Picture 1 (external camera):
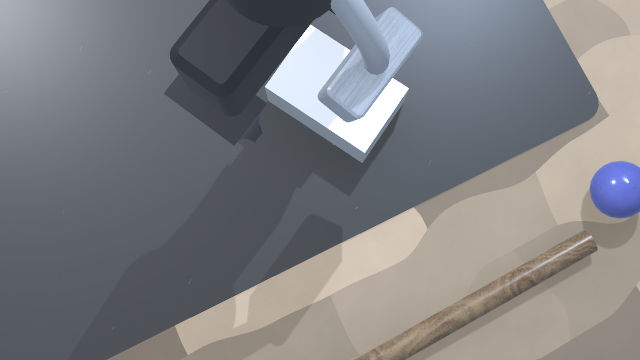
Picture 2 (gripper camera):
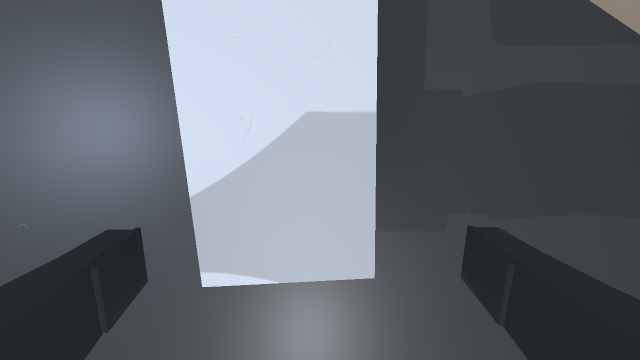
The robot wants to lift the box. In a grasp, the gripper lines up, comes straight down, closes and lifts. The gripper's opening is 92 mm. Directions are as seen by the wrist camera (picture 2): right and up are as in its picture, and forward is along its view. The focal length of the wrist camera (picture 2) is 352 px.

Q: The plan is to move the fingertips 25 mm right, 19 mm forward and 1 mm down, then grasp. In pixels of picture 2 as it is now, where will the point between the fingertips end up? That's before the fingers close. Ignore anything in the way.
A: (381, 242)

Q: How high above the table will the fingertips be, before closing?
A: 20 mm

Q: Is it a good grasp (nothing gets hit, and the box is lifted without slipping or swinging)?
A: No
